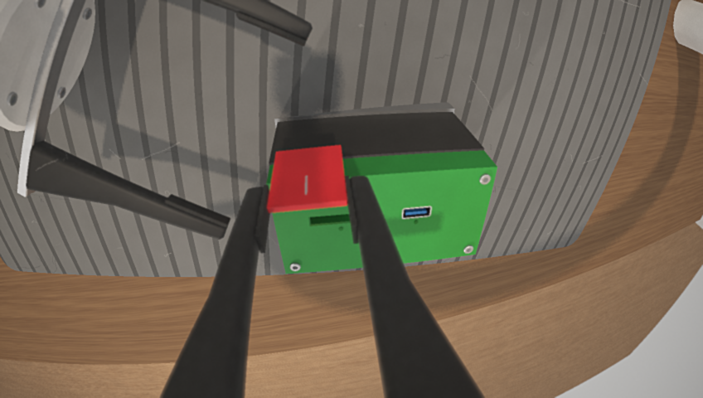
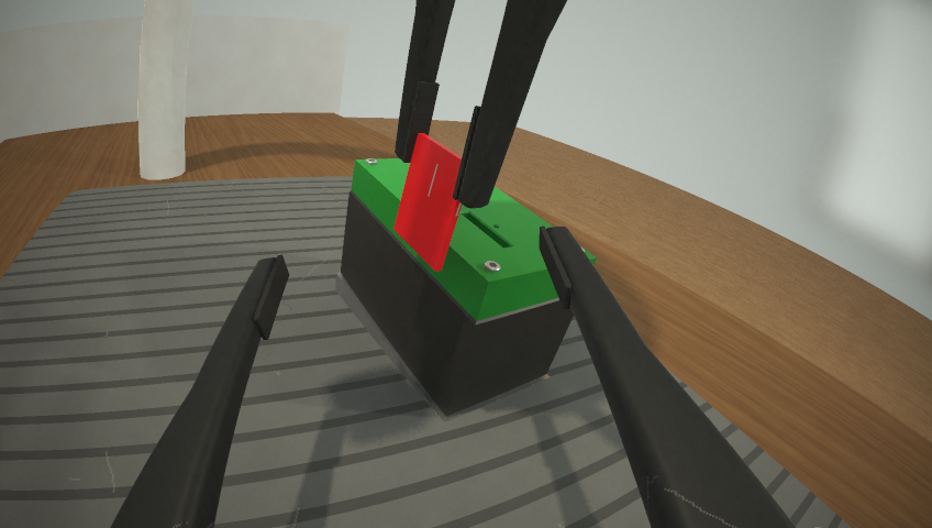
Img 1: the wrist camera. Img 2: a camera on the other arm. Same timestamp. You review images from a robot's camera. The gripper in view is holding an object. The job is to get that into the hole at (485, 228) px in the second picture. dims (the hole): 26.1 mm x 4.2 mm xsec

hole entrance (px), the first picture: (340,219)
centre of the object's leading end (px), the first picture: (308,150)
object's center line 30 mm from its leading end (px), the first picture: (307,202)
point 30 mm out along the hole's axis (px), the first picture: (346,270)
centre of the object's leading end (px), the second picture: (415,249)
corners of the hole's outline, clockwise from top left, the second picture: (460,212), (468,211), (512,245), (503,246)
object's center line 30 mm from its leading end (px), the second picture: (442,154)
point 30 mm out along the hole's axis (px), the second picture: (507,149)
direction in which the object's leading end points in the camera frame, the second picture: [-0.28, 0.84, 0.47]
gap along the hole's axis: 2.1 mm
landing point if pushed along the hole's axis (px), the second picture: (414,255)
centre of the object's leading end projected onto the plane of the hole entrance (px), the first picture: (308,147)
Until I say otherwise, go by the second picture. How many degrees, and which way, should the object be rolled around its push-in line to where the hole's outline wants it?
2° clockwise.
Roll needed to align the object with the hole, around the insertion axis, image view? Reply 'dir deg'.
cw 2
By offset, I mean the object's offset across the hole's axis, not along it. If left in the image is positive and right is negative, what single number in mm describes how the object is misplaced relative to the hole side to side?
+20.2 mm
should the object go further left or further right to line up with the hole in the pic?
further right
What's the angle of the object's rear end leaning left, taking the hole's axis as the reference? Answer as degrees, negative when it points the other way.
-3
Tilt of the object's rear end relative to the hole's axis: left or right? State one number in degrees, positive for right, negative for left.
3
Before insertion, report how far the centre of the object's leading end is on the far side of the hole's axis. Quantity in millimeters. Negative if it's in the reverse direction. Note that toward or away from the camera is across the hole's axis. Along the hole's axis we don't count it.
-31.1
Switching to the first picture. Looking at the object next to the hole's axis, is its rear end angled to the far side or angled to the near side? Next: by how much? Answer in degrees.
far side, 3°
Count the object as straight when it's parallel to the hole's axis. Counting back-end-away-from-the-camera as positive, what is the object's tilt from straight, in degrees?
3 degrees
